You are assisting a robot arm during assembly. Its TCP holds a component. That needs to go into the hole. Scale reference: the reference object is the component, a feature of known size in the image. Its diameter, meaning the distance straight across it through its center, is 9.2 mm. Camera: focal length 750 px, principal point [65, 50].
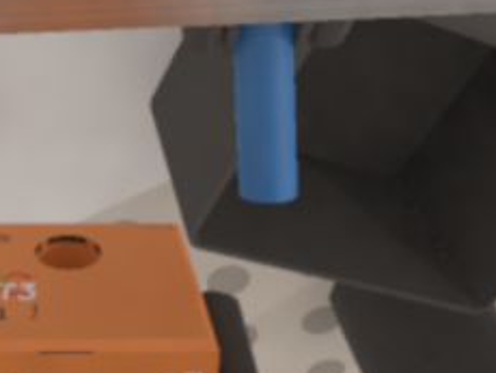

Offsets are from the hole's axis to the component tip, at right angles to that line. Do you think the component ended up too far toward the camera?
No
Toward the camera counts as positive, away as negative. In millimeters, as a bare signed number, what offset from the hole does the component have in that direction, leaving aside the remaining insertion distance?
-16
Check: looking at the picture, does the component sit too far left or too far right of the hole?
Too far right
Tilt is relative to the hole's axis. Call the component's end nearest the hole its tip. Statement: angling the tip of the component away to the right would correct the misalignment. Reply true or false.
false
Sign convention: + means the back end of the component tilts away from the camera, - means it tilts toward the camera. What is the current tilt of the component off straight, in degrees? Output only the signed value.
+8
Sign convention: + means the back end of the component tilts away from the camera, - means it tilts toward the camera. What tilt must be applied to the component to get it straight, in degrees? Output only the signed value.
-8
